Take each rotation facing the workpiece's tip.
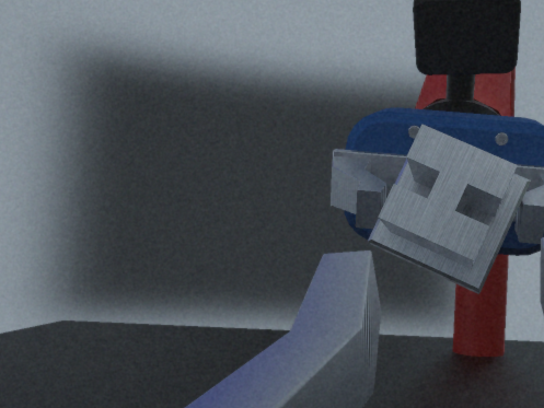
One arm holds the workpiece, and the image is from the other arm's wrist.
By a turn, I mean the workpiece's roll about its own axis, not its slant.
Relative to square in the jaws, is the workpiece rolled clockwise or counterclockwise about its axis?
Clockwise
